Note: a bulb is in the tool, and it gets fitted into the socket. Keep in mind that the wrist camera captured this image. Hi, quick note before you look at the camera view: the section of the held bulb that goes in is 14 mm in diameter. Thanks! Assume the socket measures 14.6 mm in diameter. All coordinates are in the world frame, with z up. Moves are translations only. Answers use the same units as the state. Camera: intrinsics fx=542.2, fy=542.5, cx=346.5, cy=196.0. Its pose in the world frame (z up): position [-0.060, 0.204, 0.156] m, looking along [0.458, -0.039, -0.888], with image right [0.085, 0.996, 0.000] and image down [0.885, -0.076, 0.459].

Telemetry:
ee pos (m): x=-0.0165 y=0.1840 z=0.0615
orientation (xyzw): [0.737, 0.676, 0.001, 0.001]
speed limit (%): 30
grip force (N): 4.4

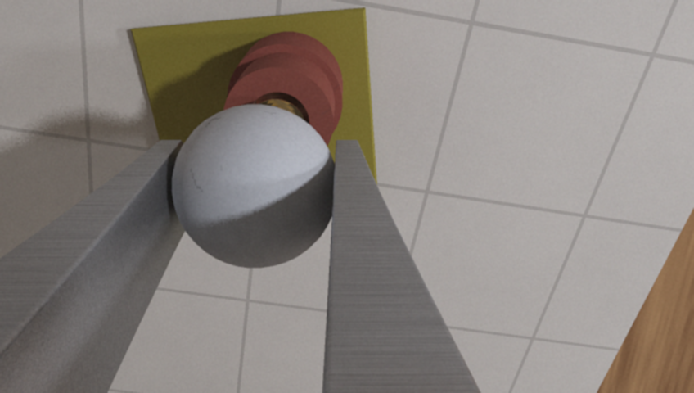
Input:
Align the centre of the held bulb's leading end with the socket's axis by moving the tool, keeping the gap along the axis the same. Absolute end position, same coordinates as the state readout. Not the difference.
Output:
x=-0.0165 y=0.1841 z=0.0615
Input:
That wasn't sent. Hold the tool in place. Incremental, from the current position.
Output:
x=0.0000 y=0.0000 z=0.0000
